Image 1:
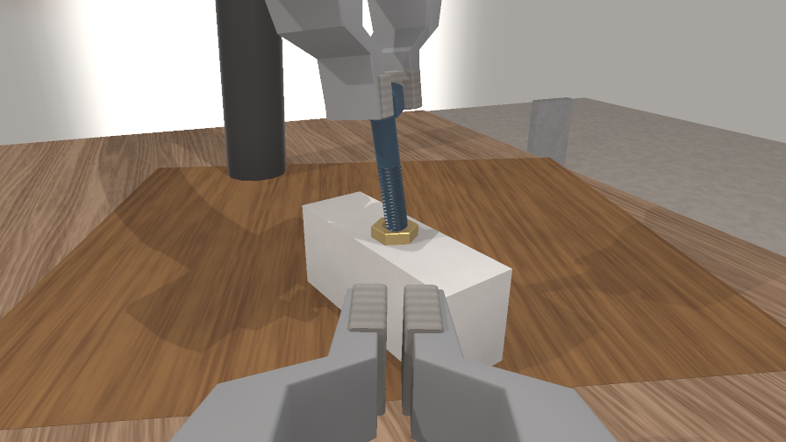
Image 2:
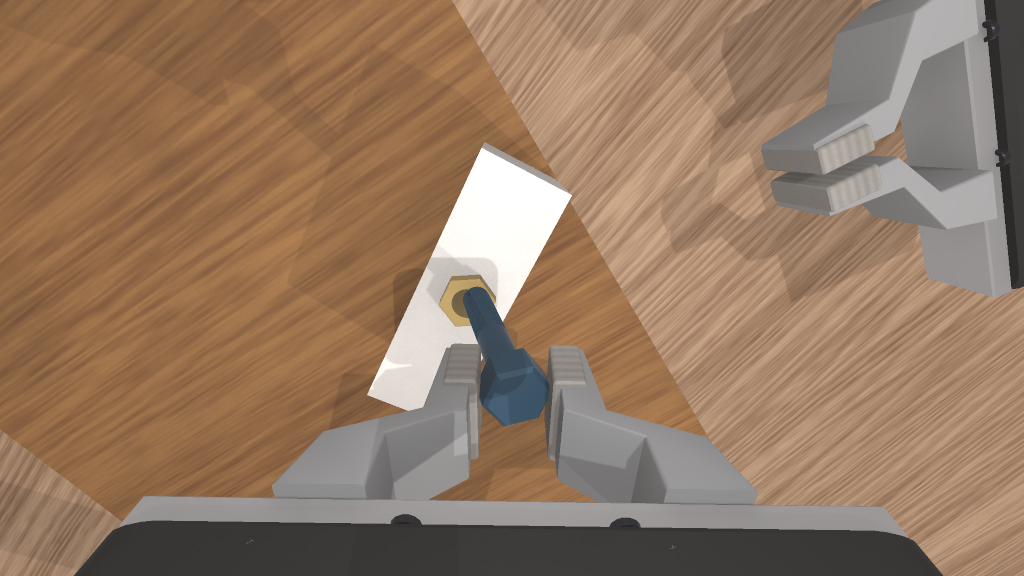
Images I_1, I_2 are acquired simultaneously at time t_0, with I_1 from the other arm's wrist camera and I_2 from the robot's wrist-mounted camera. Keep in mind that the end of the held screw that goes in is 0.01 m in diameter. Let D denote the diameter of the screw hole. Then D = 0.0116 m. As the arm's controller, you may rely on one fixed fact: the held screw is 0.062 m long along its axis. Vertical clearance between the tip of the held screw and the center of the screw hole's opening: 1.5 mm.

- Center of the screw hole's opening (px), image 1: (394, 224)
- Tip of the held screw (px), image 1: (396, 225)
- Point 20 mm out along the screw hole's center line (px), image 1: (395, 182)
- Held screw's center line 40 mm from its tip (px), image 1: (385, 141)
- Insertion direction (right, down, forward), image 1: [-0.01, 0.92, 0.40]
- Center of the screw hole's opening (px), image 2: (467, 303)
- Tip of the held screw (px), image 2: (476, 298)
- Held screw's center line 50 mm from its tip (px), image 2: (507, 372)
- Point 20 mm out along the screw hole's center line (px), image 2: (463, 327)
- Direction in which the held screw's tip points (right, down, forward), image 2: [-0.24, -0.37, 0.90]
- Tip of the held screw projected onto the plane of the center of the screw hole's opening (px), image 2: (476, 297)
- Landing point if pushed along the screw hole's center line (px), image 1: (396, 228)
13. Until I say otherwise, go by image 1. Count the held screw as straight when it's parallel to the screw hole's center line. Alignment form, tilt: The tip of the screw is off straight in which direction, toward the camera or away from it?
The tip is off straight by 10.0° away from the camera.
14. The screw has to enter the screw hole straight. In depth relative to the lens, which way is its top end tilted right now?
Toward the lens
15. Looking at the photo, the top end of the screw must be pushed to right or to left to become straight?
right
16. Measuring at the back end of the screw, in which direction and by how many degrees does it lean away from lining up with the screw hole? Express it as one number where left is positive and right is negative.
+6.7°
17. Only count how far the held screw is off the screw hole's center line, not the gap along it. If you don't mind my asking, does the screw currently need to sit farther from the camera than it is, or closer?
farther
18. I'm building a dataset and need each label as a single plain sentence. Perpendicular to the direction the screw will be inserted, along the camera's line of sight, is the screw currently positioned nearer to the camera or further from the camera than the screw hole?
It is positioned nearer to the camera.
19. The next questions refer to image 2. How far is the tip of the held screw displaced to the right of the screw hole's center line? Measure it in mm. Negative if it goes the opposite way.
3.0
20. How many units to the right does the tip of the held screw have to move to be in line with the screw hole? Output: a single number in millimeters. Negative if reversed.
-3.0
